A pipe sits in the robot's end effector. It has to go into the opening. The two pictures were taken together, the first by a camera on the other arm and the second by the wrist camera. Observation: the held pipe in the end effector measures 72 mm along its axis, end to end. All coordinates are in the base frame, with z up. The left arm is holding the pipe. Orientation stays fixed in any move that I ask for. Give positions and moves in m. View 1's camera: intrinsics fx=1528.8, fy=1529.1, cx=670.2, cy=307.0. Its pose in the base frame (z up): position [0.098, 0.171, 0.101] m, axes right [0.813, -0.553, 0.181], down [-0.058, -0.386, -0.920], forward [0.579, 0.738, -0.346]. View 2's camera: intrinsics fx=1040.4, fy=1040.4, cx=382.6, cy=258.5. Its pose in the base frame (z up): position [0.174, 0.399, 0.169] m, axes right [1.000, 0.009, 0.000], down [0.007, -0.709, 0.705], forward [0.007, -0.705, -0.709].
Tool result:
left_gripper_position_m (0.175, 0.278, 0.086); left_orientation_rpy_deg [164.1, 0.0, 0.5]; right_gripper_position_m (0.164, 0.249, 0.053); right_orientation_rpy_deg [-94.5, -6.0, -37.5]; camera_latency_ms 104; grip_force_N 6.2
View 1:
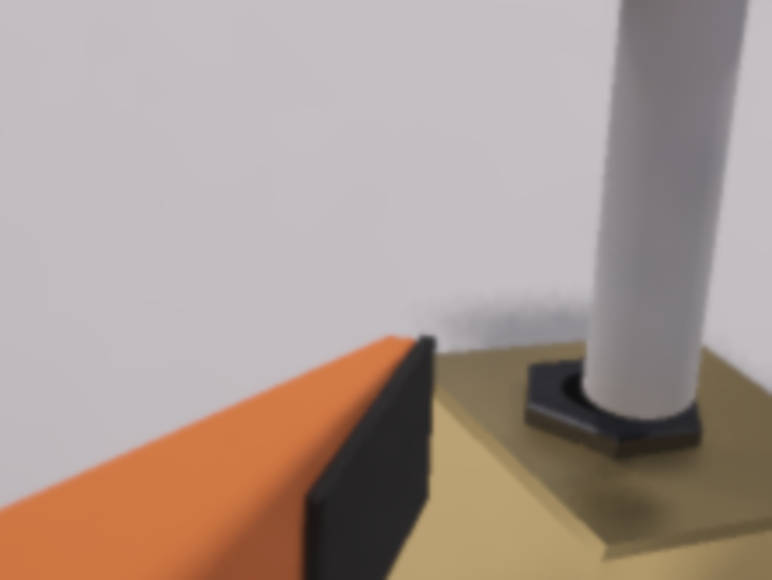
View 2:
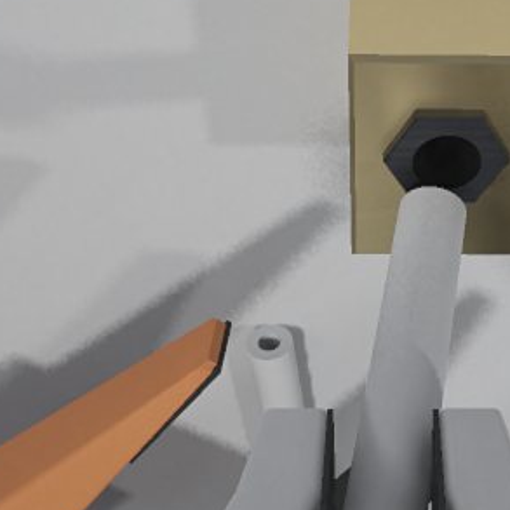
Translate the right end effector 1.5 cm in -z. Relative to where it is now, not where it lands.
(0.000, 0.000, -0.015)

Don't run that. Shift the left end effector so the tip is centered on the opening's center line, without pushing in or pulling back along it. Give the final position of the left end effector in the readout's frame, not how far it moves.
(0.177, 0.285, 0.086)
